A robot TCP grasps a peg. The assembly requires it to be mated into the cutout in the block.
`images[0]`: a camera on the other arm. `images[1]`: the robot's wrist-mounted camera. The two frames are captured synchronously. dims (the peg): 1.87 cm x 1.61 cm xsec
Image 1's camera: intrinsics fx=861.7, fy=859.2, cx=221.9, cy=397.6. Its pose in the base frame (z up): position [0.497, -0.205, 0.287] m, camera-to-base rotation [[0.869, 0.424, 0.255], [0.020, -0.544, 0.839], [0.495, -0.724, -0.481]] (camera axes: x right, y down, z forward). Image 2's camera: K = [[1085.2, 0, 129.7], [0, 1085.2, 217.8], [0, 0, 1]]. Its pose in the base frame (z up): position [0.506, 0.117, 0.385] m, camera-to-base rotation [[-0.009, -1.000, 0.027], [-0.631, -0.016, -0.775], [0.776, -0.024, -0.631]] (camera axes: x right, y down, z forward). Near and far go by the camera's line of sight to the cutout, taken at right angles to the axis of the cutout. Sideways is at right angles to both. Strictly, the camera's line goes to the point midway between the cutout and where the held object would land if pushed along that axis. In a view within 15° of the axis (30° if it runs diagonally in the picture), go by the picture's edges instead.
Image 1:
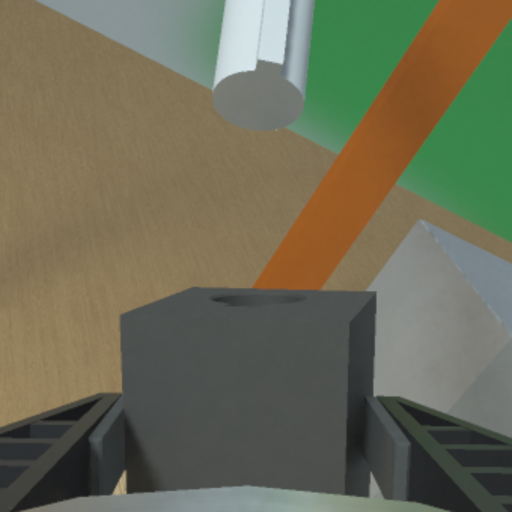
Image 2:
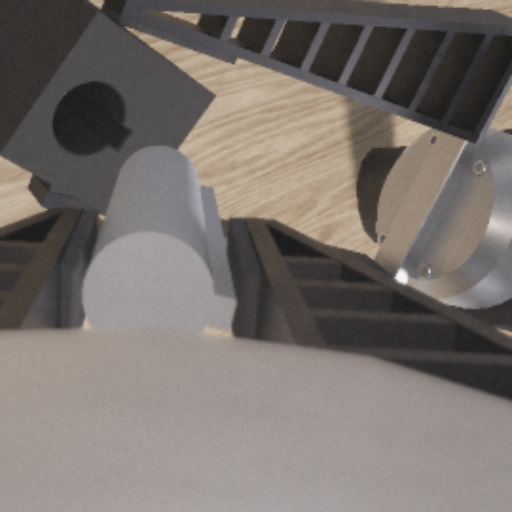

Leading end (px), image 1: [257, 102]
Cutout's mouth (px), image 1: [258, 297]
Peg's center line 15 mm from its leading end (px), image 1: [266, 33]
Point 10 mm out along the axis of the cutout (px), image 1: [258, 242]
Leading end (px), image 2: [158, 186]
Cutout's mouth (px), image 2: [89, 118]
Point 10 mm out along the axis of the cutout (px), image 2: [108, 137]
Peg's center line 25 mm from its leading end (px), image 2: [156, 209]
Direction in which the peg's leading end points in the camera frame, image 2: [0.04, -0.19, 0.98]
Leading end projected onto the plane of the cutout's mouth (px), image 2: [87, 118]
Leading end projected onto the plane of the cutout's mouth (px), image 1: [257, 297]
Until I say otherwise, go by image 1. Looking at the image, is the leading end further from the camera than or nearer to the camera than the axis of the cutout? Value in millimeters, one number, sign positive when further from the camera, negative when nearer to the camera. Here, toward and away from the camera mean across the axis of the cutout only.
0
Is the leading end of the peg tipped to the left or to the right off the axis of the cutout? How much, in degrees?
5.7° left
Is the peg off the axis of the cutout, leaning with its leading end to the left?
Yes
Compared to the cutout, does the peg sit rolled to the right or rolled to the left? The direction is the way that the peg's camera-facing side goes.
Right
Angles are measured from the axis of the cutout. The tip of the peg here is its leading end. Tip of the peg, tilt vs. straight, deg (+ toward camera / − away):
33.1°
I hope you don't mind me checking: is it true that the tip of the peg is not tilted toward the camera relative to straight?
No
